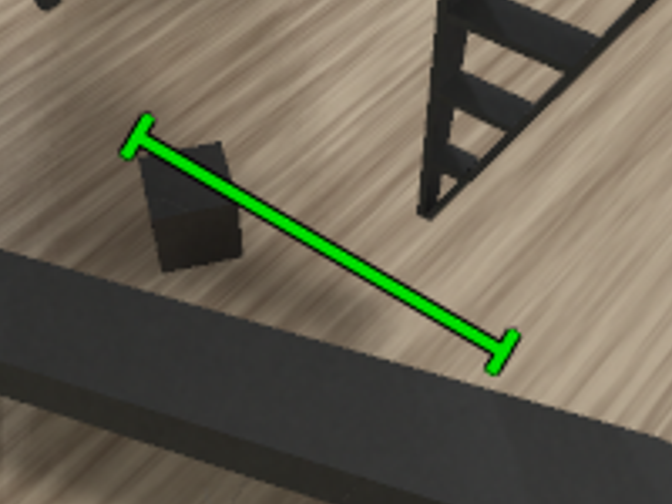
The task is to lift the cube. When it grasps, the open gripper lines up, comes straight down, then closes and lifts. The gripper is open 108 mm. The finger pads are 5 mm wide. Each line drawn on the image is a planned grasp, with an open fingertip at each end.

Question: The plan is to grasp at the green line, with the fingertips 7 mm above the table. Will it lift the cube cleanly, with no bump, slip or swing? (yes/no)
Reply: no
